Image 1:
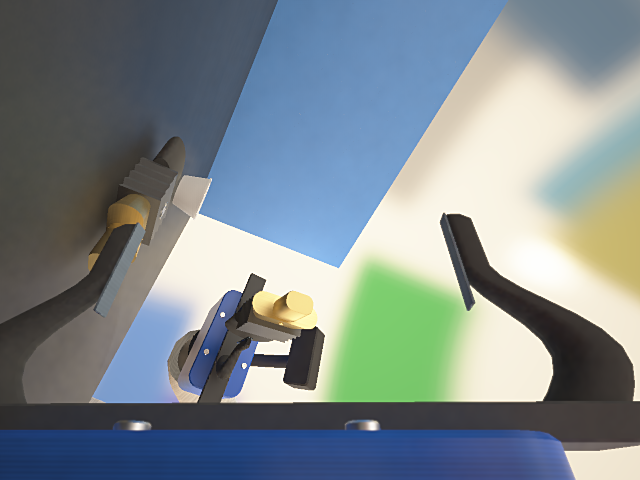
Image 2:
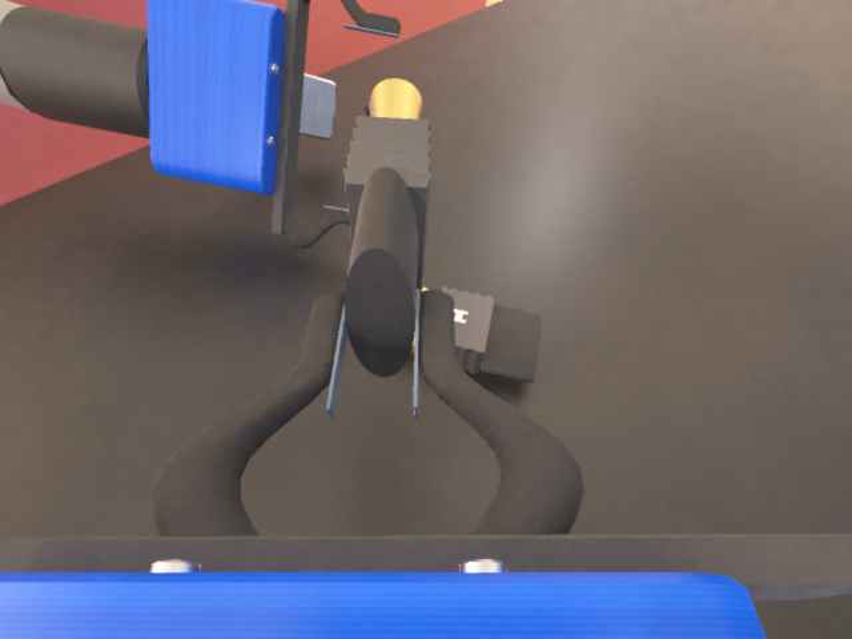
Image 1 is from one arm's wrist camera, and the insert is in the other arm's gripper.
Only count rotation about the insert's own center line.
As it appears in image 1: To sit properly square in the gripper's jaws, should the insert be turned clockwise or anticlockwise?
Clockwise
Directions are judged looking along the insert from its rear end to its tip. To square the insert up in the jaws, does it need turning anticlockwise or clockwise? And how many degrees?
Anticlockwise, 6.0°
